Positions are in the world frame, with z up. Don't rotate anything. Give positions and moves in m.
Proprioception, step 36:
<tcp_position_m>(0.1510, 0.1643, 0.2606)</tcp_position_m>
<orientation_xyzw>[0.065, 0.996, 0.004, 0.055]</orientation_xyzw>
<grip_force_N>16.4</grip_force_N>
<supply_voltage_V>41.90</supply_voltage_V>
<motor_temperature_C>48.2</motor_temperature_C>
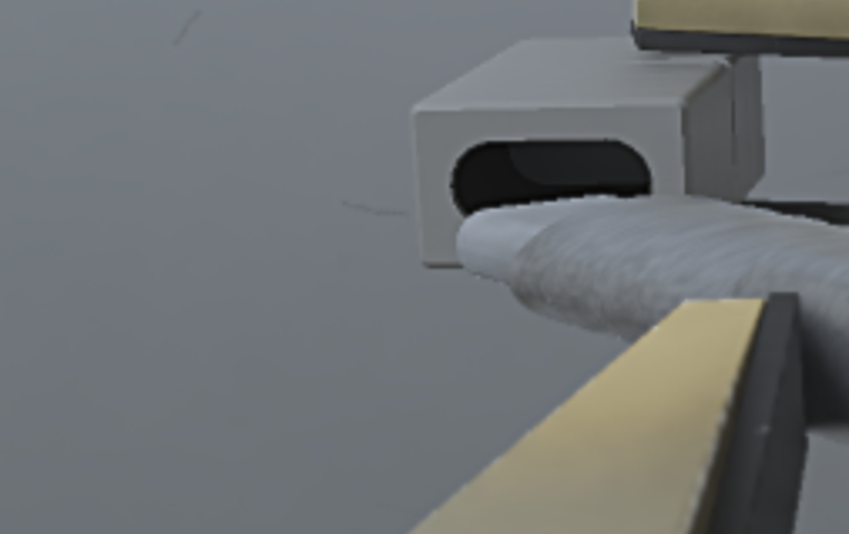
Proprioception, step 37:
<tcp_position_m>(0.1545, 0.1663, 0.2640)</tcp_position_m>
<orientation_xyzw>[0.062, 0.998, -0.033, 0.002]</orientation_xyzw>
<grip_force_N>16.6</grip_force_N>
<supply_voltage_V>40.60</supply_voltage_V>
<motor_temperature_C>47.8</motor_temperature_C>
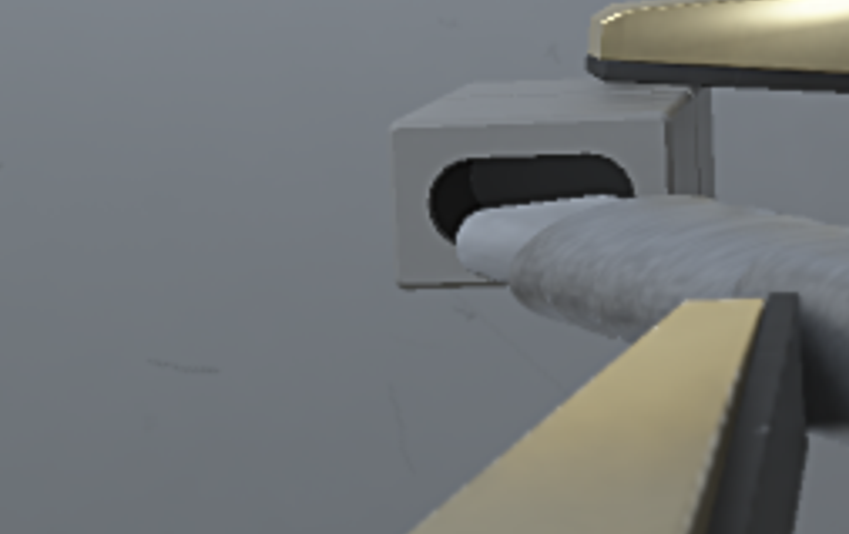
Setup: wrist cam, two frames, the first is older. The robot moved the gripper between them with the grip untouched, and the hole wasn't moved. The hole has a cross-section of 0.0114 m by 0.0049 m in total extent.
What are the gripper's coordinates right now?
(0.1545, 0.1663, 0.2640)
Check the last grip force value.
16.6 N
